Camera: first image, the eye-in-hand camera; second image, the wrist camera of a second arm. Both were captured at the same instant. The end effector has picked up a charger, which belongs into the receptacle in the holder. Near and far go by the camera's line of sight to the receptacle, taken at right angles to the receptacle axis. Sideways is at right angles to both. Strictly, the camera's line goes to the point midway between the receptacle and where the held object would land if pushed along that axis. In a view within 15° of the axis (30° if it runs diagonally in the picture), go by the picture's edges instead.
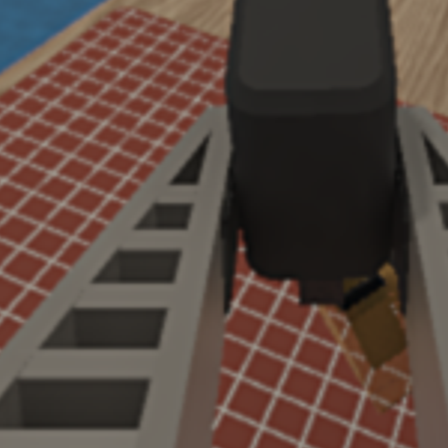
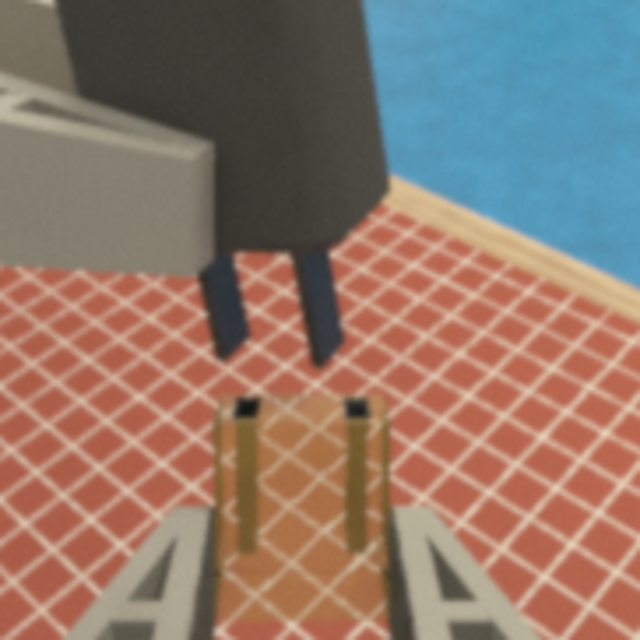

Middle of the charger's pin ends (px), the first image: x=321, y=263
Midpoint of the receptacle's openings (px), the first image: x=342, y=263
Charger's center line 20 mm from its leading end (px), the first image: x=317, y=175
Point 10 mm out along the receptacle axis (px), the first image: x=323, y=222
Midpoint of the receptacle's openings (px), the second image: x=302, y=407
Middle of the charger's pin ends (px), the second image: x=281, y=354
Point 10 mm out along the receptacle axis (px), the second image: x=302, y=322
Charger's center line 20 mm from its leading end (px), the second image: x=248, y=194
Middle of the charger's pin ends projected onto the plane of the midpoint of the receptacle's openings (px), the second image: x=281, y=399
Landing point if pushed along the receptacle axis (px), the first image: x=331, y=285
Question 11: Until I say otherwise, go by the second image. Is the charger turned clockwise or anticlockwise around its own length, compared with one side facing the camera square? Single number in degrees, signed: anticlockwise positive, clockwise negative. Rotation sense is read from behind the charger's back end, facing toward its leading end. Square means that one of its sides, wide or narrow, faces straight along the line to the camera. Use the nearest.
-32
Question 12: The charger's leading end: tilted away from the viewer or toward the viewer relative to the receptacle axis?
Away
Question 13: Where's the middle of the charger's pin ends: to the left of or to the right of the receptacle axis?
Left
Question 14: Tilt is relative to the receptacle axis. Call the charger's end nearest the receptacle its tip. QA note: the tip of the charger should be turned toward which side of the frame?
Left
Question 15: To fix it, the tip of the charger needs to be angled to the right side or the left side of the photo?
It needs to be angled to the left side.
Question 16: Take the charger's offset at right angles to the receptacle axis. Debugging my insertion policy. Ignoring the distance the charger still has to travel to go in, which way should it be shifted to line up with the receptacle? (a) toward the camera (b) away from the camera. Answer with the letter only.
a
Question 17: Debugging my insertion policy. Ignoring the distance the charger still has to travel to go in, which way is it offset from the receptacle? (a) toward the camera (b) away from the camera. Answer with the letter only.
b
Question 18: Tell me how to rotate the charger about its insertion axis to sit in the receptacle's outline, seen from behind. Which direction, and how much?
Counterclockwise, 27 degrees
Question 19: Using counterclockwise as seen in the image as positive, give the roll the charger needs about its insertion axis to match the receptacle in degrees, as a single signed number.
27
